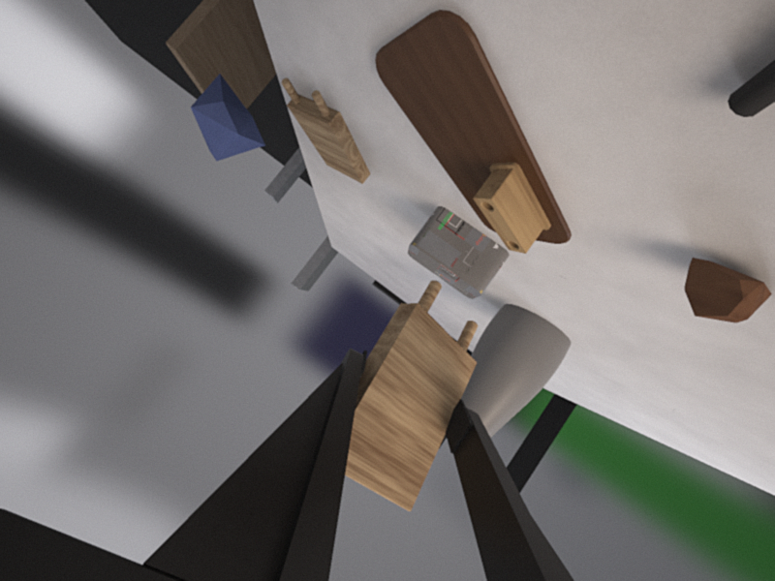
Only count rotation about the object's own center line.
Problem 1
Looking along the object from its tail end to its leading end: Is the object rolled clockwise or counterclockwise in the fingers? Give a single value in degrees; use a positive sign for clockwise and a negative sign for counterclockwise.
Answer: 22.9
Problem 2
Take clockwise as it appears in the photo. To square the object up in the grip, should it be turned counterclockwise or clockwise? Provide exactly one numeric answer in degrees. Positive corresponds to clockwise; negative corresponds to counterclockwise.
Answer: -22.9
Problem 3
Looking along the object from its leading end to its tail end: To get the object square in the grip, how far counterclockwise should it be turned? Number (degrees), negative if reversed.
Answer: -22.9
